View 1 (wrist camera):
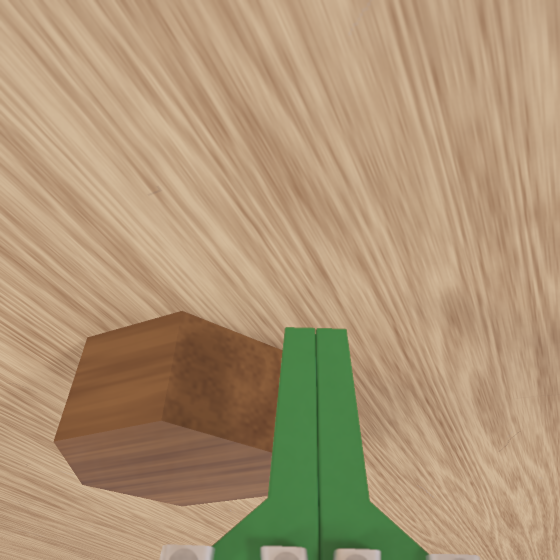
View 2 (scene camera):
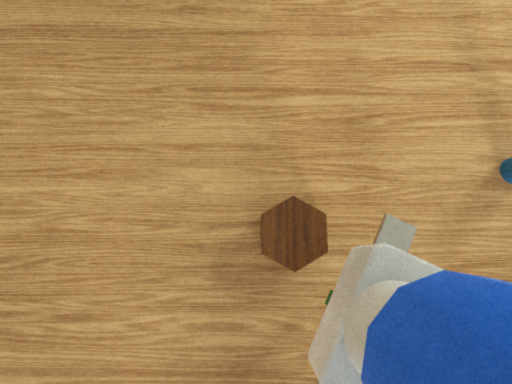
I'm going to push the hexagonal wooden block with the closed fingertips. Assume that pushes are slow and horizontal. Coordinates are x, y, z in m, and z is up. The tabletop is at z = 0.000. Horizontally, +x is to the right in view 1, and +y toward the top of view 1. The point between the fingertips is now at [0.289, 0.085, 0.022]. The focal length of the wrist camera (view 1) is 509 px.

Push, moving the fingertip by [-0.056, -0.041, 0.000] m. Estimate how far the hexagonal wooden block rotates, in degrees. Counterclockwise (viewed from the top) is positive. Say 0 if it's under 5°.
43

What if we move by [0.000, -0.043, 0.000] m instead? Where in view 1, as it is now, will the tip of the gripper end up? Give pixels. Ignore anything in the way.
[306, 425]

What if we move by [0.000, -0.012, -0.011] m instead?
[311, 331]
